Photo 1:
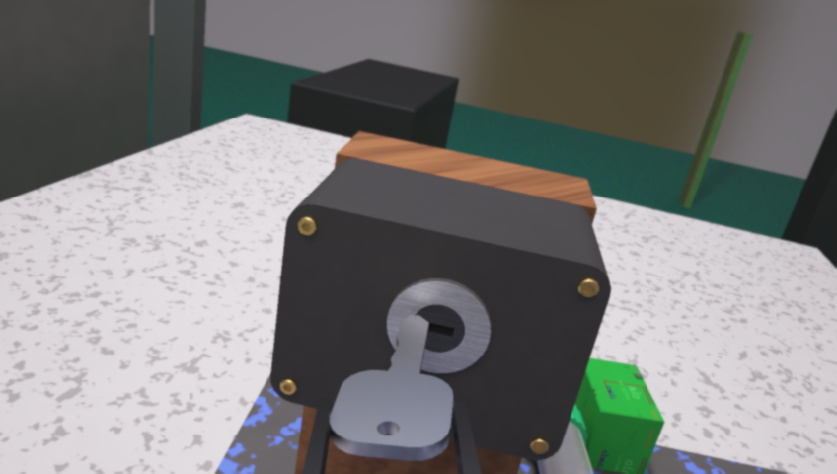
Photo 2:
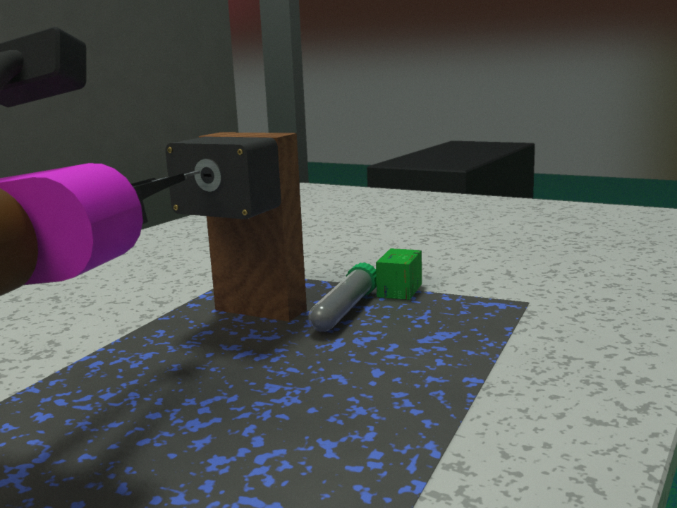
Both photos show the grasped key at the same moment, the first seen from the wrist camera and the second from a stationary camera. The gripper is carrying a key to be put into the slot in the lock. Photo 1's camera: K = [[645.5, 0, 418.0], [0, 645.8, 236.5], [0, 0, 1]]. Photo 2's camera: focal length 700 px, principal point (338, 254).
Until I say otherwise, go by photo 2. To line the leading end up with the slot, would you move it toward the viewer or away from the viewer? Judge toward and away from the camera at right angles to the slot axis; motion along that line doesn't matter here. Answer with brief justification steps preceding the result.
Photo 2: leading end at (198, 171), slot at (207, 175)
Photo 1: leading end at (414, 318), slot at (438, 328)
Let g be the gap along the axis, d the offset away from photo 2's camera, and s the offset downward in photo 2
s ≈ -4.4 mm
In photo 2 it looks 5.9 mm out along the axis: 0.63 g + 0.78 d = 5.9
In photo 1 it looks -5.9 mm across the axis (right is positive): -0.97 d + 0.25 s = -5.9
Solving: g = 3.2 mm, d = 4.9 mm
So: toward
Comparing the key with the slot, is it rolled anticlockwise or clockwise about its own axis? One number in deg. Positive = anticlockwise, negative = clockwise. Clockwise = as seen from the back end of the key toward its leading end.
8
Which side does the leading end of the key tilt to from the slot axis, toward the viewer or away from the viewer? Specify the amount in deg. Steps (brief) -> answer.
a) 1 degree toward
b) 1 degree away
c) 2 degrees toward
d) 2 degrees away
If it were straight, the key would be seen about 40° from end-on
It's seen about 38° from end-on
Its back end leans 40 - 38 = 2° toward the viewer, so its leading end points away from the viewer
So: d
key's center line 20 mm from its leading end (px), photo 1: (404, 365)
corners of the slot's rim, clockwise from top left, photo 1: (423, 320), (454, 328), (452, 336), (421, 329)
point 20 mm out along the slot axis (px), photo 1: (427, 374)
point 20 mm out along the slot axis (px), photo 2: (191, 179)
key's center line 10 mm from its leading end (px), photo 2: (190, 174)
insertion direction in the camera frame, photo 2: [0.45, -0.26, 0.85]
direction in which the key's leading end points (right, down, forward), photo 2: [0.42, -0.27, 0.87]
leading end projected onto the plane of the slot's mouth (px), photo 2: (200, 171)
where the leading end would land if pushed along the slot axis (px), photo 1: (416, 312)
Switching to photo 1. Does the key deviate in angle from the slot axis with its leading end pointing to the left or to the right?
left
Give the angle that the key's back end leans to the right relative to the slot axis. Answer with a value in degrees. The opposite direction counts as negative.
2
